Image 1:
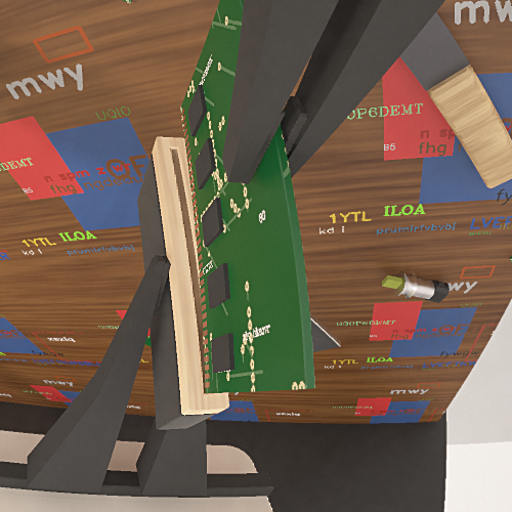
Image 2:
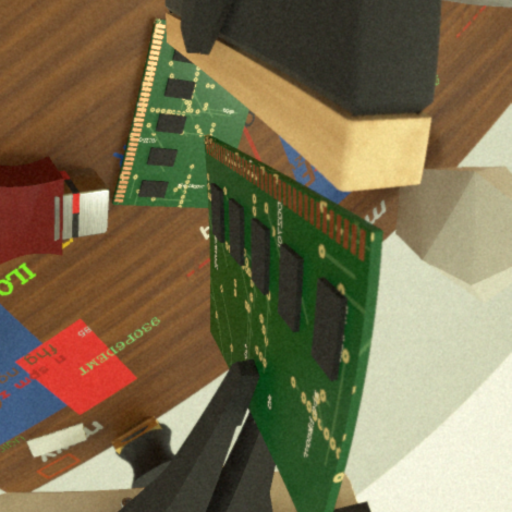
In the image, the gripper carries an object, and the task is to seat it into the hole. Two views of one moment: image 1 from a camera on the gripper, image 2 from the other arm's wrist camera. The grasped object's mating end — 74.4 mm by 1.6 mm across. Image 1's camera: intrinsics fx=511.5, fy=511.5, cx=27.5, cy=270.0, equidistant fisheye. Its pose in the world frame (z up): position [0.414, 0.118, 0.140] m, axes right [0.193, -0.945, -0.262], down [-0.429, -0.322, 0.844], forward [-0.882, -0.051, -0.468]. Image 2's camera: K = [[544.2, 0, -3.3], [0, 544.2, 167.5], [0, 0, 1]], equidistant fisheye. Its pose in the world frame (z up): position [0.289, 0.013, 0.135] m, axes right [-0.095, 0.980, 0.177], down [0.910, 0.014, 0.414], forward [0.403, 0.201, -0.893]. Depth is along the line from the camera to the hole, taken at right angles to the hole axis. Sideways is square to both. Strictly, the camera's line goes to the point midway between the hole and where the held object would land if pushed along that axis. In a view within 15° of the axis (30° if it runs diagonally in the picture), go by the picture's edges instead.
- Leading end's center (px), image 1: x=199, y=239
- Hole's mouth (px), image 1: x=192, y=256
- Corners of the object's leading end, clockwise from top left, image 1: x=180, y=114, x=186, y=114, x=211, y=386, x=204, y=386
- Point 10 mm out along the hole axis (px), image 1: x=203, y=238
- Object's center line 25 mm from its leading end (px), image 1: x=229, y=202
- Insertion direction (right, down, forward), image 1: [0.01, 0.42, 0.91]
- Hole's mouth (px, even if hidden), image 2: x=248, y=82
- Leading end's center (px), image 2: x=263, y=164
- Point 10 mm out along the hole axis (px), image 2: x=246, y=139
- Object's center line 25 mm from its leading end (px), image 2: x=263, y=298
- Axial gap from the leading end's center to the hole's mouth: 13.8 mm
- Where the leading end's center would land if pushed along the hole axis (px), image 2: x=268, y=85
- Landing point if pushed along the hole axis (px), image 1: x=184, y=264
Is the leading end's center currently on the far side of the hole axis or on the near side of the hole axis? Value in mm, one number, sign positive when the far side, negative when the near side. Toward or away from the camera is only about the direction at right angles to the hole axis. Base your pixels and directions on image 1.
-3.5
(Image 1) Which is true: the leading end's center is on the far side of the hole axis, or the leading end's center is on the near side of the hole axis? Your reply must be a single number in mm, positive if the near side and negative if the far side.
3.5
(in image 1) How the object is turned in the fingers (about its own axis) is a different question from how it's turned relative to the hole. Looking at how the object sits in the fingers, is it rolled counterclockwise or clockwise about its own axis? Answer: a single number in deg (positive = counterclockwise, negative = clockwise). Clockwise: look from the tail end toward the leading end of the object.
0.7
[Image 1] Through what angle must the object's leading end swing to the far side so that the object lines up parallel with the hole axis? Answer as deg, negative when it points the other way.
-11.0
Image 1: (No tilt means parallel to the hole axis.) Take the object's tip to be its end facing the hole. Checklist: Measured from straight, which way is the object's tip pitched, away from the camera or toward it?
The tip is pitched 11.0° away from the camera.
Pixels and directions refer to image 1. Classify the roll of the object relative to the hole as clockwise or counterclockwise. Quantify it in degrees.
0.0 degrees
